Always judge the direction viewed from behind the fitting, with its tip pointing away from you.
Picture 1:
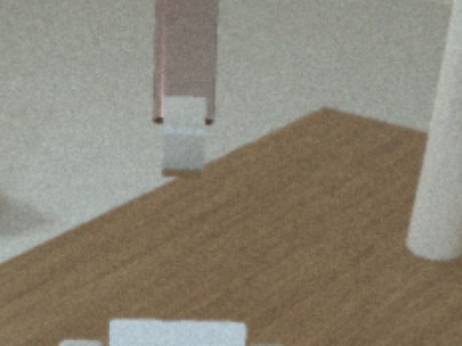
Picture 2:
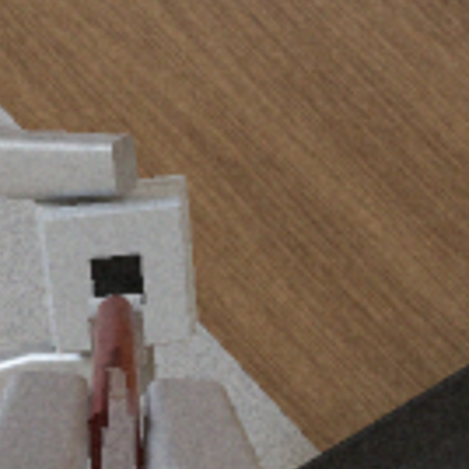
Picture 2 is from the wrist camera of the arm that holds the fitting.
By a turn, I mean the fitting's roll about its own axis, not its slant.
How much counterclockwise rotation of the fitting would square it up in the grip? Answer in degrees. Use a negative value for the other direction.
-9
